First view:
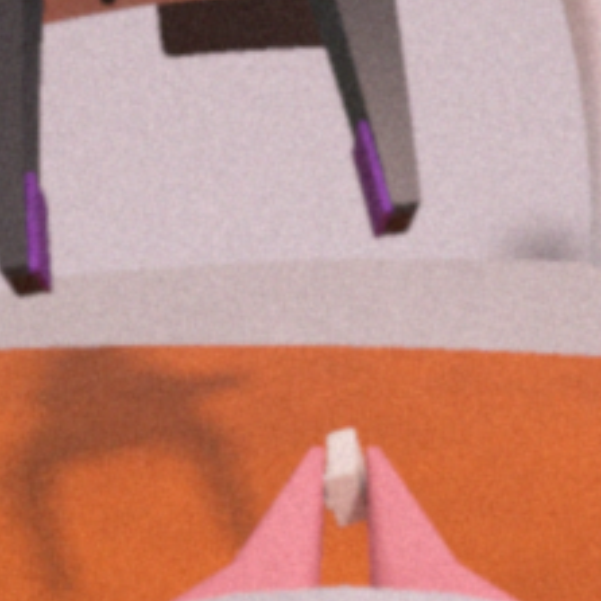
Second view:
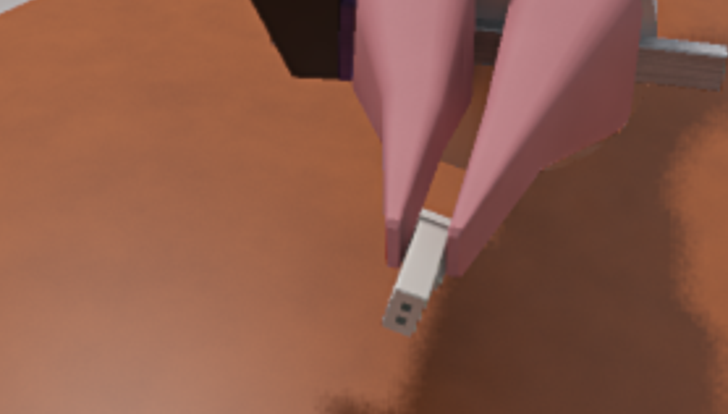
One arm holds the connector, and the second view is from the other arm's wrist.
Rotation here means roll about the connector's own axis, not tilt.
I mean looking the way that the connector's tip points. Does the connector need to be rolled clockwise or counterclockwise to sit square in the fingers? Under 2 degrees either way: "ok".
Clockwise

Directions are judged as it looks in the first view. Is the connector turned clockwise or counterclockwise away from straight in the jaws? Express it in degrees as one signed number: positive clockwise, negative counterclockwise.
-17
